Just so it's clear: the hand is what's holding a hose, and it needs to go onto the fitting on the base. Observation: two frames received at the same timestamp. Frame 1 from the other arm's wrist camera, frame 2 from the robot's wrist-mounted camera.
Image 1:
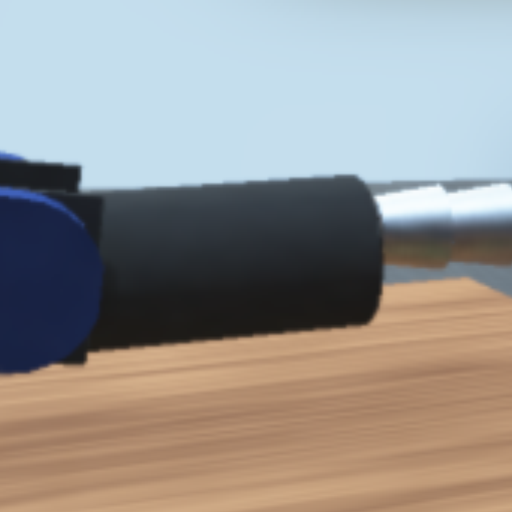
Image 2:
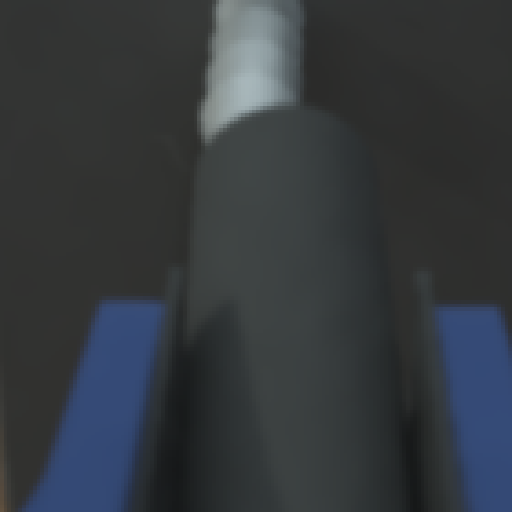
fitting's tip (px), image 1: (374, 230)
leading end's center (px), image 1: (361, 249)
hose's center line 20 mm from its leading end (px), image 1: (107, 270)
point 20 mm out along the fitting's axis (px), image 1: (124, 239)
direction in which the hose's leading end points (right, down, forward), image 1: [0.94, -0.07, 0.33]
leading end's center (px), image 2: (286, 182)
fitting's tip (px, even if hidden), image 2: (248, 156)
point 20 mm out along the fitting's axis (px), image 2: (236, 322)
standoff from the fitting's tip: 1.7 mm
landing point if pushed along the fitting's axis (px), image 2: (286, 169)
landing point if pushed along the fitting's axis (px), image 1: (382, 248)
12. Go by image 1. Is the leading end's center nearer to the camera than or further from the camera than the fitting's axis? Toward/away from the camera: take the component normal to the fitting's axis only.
nearer
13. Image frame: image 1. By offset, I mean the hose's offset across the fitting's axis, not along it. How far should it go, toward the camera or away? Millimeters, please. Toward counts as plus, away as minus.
-2.2 mm
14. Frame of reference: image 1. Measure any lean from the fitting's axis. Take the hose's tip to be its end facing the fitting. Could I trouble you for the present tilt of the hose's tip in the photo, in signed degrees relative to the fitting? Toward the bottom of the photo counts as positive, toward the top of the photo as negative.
-2°
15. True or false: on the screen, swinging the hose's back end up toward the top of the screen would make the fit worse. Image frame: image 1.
False
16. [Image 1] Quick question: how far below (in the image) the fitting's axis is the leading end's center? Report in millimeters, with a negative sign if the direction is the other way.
1.5
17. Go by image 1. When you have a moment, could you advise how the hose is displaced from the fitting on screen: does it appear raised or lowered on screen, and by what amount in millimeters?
Lowered, 1.5 mm
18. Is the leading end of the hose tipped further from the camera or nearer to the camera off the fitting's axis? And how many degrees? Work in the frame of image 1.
further, 1 deg
